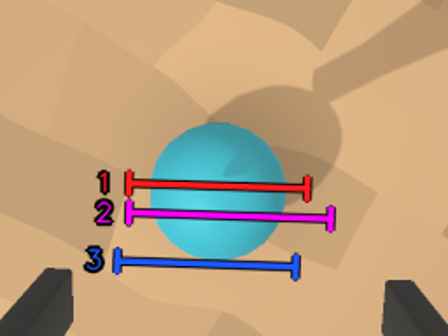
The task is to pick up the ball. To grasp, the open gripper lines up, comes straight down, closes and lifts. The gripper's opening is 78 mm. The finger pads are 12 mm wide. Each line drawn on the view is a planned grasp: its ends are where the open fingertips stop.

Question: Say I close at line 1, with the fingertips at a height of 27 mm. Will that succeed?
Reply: Yes.
